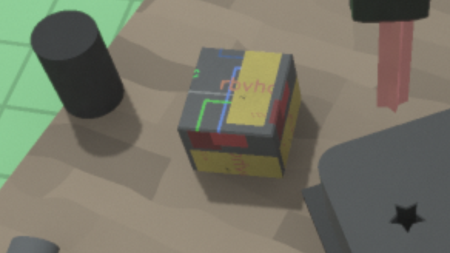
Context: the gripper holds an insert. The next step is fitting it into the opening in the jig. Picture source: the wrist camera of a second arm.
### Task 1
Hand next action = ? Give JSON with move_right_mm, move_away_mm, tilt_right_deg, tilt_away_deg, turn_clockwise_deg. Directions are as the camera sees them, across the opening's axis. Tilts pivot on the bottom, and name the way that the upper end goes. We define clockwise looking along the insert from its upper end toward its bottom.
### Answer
{"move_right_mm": 1.8, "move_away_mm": 0.4, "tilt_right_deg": -5, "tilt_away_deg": 1, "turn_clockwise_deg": 13}
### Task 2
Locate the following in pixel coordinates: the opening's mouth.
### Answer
(406, 216)
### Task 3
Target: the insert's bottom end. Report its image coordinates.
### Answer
(390, 100)
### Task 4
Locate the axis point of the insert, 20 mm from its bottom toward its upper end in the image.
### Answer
(394, 36)
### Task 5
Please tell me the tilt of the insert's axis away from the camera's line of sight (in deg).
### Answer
41°
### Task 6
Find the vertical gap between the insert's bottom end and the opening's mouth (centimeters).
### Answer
4.8 cm
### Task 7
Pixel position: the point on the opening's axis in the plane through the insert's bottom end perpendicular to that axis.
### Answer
(398, 98)
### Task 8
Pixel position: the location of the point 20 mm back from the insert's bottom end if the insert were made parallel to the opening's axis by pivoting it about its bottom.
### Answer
(385, 35)
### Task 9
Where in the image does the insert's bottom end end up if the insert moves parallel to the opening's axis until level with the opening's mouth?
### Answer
(400, 218)
